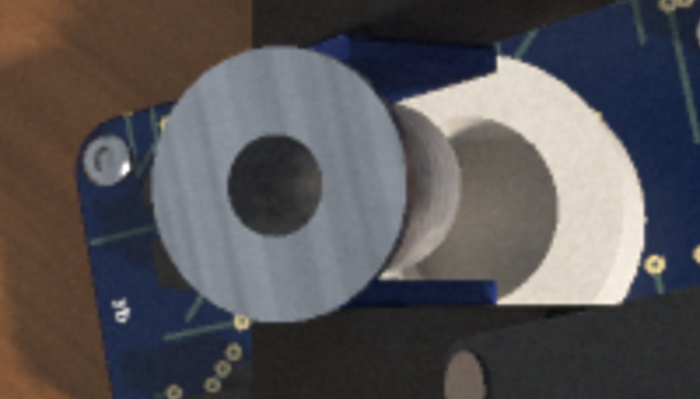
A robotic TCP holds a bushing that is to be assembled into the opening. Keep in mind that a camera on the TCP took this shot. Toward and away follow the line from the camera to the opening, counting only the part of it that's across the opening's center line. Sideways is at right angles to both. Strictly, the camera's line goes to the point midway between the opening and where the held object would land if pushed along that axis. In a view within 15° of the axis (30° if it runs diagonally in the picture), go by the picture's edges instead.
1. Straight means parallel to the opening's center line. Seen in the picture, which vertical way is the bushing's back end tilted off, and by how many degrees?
Down, 6°
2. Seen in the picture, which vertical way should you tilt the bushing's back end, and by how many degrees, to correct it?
Up, 6°
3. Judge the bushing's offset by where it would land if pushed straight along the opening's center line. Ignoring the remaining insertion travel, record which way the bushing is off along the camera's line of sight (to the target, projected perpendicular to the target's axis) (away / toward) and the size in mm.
Away, 3.0 mm
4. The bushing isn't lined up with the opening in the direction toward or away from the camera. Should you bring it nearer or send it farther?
Nearer
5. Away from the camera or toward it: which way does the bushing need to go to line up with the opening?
toward
